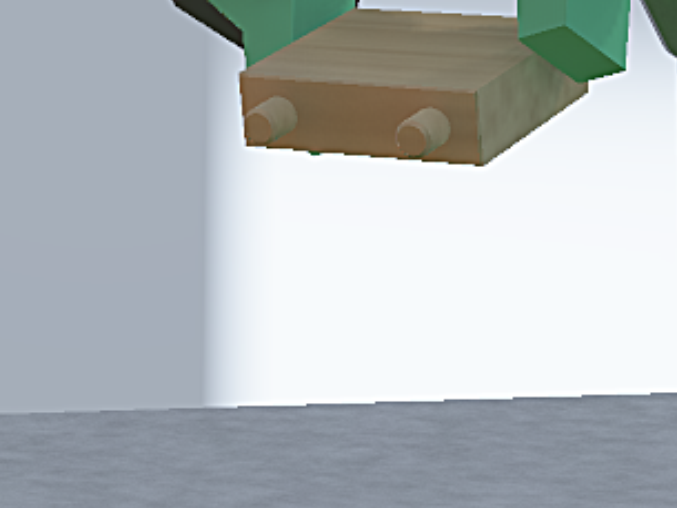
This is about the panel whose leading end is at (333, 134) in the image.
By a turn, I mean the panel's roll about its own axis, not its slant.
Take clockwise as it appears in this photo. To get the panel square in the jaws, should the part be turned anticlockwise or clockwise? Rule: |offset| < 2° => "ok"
Anticlockwise
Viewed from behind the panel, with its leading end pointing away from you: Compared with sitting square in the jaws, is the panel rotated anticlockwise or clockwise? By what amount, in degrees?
Anticlockwise, 17.6°
